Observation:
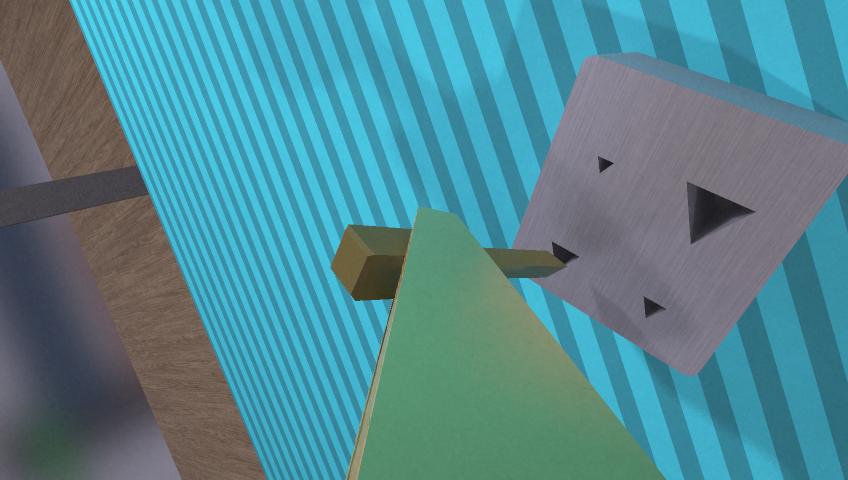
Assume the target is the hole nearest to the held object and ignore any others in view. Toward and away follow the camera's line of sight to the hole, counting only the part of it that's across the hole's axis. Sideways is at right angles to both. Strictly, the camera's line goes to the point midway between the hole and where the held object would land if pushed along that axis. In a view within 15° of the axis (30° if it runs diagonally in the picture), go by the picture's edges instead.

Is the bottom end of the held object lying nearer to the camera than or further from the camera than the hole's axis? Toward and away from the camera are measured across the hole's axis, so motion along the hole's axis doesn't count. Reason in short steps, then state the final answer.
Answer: Tip at (553, 264), hole at (562, 256)
Gap along the axis ≈ 10.9 mm
Pushed straight in, it lands at (566, 254)
Its miss has a component of 4.5 px nearer to the camera
Scale that way ≈ 2.4 px/mm
Offset = 4.5 / 2.4 = 1.9 mm
So: Nearer
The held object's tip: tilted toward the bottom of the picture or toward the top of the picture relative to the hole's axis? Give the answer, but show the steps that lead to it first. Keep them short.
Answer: Tip at (553, 264)
50 mm back along its center line: (453, 263)
If it were straight, that would be at (472, 326)
The difference has a component of 61.3 px toward the top of the picture
At about 3.67 px/mm, that's 61.3 / 3.67 = 16.7 mm
Its tail end leans asin(16.7 / 50) = 20° that way, so its tip points toward the bottom of the picture
So: Down
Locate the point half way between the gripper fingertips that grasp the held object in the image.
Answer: (424, 254)
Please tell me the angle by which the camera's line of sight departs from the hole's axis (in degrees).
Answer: 32
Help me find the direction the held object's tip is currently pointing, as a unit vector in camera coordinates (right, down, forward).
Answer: [0.73, 0.04, 0.68]
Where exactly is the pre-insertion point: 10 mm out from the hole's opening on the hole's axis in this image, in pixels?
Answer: (549, 265)
